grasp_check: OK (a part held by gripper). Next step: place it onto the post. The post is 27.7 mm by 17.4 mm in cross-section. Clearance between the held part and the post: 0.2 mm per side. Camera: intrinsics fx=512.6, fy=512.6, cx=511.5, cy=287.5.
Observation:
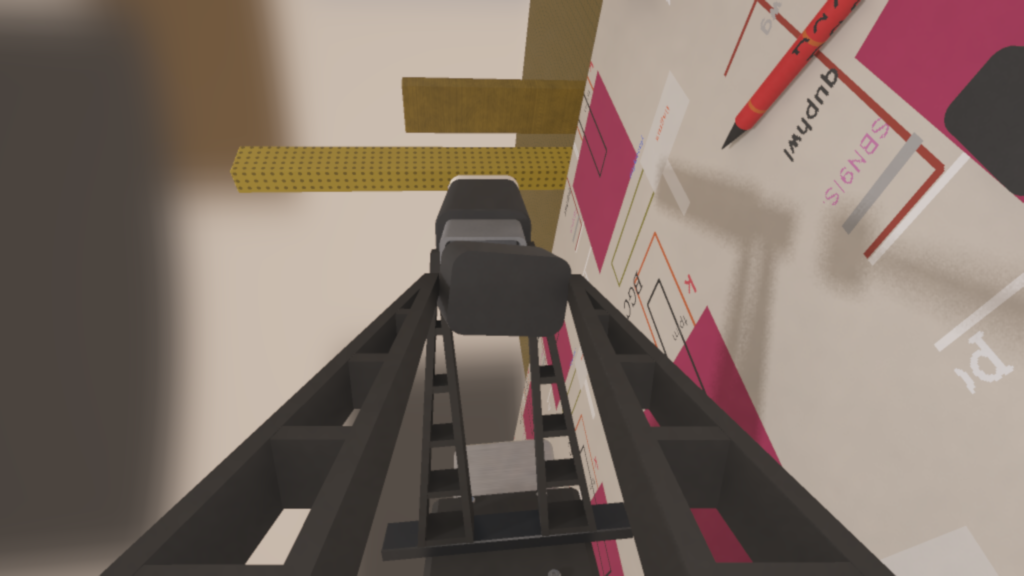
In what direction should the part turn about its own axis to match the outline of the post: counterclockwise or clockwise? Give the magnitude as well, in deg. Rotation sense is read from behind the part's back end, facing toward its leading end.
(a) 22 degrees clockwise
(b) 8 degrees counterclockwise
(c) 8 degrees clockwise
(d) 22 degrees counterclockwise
b
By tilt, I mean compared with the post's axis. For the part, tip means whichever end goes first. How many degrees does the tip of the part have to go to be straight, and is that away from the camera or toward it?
5°, toward the camera
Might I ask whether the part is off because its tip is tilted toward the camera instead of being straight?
No
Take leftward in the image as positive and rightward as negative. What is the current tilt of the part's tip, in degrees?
15°
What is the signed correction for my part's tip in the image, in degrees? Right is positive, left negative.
15°
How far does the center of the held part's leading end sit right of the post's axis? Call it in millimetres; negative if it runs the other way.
3.3
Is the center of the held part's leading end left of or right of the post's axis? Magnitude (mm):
right, 3.3 mm
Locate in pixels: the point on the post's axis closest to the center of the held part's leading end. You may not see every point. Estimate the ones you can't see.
(483, 284)
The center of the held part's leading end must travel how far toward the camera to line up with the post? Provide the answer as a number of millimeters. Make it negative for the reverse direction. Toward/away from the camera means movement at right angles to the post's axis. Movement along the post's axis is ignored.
-1.0
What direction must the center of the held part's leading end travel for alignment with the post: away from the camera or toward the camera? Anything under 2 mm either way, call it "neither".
neither
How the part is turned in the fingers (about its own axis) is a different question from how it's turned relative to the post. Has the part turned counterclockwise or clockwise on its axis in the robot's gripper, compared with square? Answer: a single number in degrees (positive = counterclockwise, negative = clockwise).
-7
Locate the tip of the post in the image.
(483, 263)
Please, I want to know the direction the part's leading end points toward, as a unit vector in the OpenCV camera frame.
[-0.30, -0.25, 0.92]
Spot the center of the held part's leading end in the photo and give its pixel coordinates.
(494, 281)
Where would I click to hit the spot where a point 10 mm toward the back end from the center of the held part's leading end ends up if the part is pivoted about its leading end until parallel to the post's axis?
(495, 293)
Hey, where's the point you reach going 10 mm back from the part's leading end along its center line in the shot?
(504, 290)
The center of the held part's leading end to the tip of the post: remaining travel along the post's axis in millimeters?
20.4 mm
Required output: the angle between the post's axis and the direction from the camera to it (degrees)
18 degrees
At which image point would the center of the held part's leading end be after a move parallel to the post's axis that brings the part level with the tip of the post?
(493, 260)
